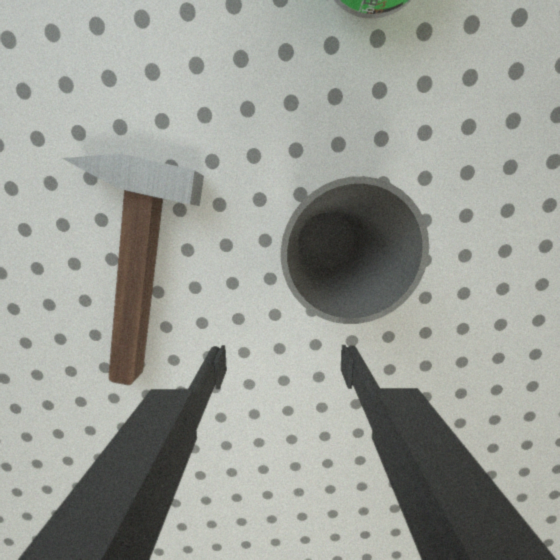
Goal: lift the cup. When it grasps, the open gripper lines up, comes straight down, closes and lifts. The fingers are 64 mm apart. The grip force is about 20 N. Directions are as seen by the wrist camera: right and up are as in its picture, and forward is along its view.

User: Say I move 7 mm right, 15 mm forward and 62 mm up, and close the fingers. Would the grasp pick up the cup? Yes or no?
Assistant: Yes
